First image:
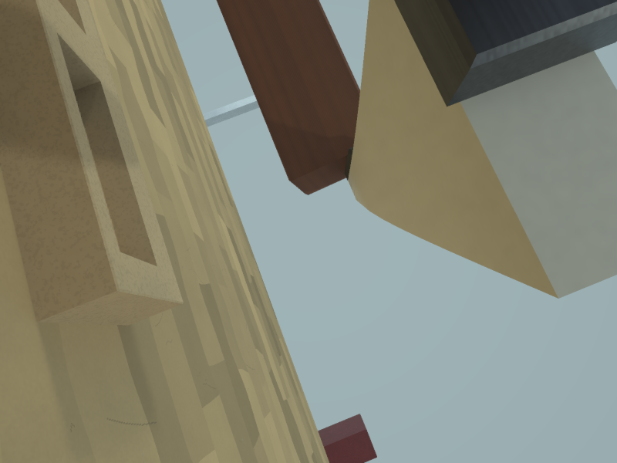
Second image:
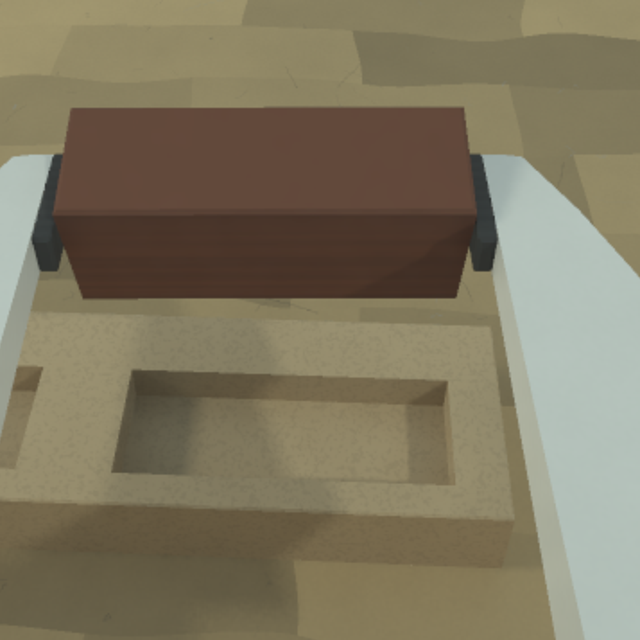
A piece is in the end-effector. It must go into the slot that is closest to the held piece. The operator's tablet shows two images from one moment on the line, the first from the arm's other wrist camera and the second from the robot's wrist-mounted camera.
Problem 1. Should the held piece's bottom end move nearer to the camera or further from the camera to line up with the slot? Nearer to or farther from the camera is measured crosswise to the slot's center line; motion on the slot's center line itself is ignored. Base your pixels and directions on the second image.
Nearer
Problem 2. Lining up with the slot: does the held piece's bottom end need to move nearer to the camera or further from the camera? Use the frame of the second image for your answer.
Nearer
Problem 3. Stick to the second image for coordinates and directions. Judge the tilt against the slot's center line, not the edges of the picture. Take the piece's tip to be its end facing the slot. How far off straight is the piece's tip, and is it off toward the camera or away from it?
12°, away from the camera
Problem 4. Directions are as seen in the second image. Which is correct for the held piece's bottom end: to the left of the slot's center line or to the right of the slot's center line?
Left
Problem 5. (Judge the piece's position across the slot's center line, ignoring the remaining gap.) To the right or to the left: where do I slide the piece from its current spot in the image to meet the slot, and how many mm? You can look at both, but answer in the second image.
To the right, 1.7 mm
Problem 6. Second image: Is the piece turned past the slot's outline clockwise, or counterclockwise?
counterclockwise
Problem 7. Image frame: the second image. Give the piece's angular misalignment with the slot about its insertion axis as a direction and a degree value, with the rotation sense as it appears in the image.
anticlockwise 2 deg
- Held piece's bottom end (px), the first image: x=260, y=97
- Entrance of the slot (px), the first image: x=108, y=153
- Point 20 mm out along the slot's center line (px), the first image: x=189, y=123
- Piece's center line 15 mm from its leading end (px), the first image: x=315, y=69
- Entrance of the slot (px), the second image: x=285, y=424
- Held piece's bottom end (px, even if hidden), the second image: x=270, y=248
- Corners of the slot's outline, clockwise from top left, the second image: x=131, y=369, x=447, y=380, x=455, y=485, x=111, y=472
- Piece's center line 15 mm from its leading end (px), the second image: x=267, y=188
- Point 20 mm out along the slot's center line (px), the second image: x=284, y=349
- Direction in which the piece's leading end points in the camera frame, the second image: [0.00, 0.59, 0.81]
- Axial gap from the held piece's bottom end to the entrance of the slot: 38.3 mm
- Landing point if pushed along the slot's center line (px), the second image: x=275, y=406
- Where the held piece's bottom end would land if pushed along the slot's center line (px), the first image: x=113, y=151
